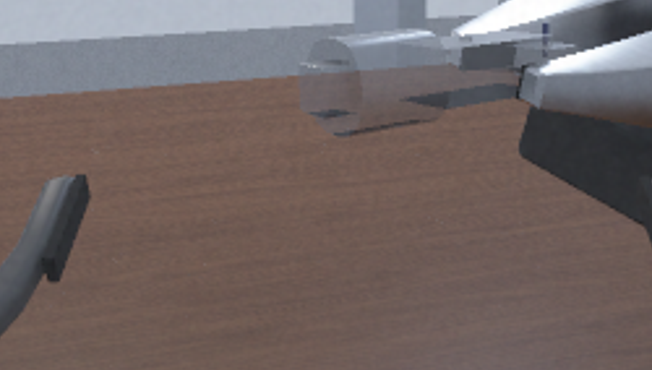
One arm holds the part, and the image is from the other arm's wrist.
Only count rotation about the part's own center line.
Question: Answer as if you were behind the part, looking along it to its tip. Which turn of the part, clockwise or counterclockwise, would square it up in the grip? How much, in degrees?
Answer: 12.6° counterclockwise
